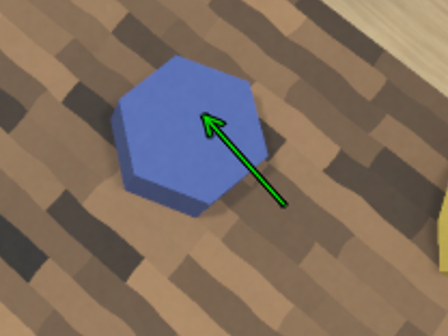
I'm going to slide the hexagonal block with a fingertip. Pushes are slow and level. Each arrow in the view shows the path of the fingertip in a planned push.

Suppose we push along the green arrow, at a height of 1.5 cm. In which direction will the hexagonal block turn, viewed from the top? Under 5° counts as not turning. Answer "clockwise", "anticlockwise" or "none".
anticlockwise
